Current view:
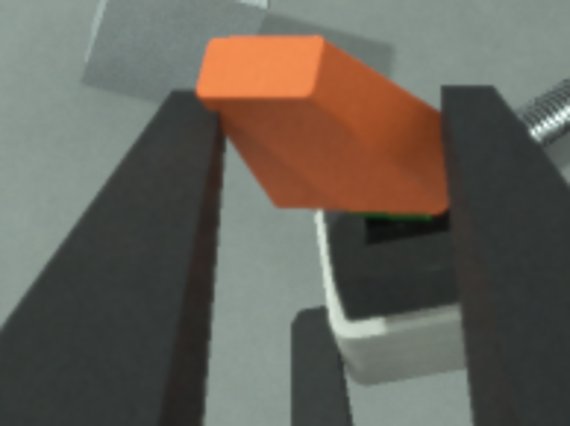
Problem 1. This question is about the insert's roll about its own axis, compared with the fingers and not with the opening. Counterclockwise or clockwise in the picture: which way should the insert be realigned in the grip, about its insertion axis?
counterclockwise

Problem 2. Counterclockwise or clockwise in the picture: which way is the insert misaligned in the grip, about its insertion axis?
clockwise

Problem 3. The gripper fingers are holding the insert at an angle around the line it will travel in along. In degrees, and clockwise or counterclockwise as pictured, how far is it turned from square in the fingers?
14 degrees, clockwise

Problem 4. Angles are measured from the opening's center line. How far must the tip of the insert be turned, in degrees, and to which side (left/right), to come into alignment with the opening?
18 degrees, left

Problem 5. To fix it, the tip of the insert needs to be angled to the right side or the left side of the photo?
It needs to be angled to the left side.

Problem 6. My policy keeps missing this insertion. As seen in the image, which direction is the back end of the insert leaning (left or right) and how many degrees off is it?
Left, 18 degrees

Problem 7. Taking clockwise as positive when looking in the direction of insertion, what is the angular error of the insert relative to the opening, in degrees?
21°

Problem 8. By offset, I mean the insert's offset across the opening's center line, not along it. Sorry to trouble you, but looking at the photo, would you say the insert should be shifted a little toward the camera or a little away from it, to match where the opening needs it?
away
